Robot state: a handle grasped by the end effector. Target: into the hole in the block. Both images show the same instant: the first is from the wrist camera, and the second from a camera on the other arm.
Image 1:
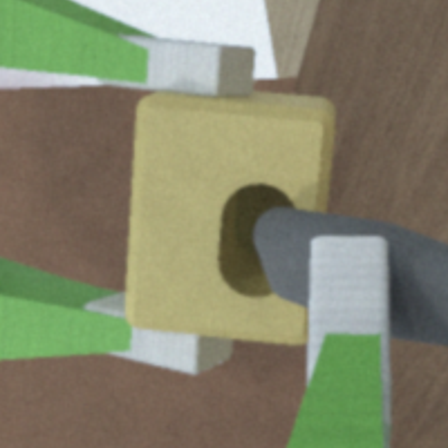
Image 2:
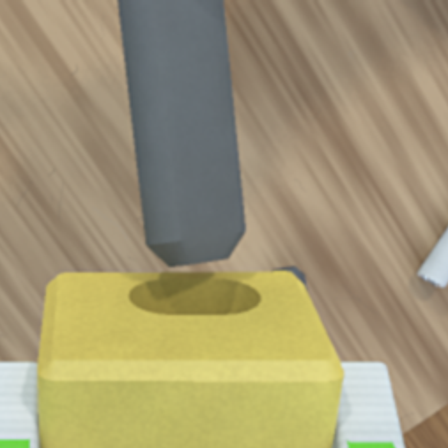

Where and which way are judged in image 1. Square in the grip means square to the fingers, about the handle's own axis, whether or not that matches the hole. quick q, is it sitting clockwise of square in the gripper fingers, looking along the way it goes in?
no

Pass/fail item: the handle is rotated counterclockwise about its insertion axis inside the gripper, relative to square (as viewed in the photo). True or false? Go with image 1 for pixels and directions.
True

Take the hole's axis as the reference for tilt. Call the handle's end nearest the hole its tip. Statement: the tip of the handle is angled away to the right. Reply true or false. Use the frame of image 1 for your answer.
false

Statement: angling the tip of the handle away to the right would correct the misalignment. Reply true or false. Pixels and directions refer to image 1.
true

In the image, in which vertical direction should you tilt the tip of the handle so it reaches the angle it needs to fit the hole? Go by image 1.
Up

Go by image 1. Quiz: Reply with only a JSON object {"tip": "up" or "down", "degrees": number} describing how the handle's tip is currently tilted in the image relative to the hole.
{"tip": "down", "degrees": 6}

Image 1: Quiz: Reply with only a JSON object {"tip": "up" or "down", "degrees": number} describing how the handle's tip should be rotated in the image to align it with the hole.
{"tip": "up", "degrees": 6}

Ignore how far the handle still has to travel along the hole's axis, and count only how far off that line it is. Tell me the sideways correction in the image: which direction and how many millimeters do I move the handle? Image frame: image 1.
Left, 4.2 mm

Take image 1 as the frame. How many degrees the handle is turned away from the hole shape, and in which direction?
24° counterclockwise

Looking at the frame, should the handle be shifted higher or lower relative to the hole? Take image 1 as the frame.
Higher
